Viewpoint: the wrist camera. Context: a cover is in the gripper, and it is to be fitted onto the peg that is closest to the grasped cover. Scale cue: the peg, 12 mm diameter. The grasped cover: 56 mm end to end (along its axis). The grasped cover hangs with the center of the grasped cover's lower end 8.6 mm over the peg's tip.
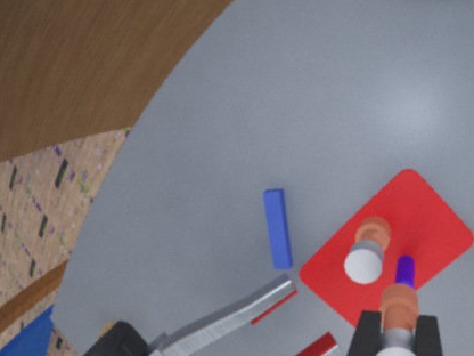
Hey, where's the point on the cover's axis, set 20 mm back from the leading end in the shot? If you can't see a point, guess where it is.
(398, 319)
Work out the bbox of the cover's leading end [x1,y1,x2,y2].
[380, 283, 418, 315]
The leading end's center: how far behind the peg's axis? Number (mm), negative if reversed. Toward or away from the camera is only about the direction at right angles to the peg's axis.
1.1
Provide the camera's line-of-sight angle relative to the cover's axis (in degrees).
30
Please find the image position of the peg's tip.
(403, 291)
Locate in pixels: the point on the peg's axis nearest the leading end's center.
(403, 298)
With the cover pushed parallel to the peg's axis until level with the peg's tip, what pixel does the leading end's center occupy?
(399, 292)
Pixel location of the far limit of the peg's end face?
(403, 296)
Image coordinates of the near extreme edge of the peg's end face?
(404, 284)
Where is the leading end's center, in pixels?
(399, 299)
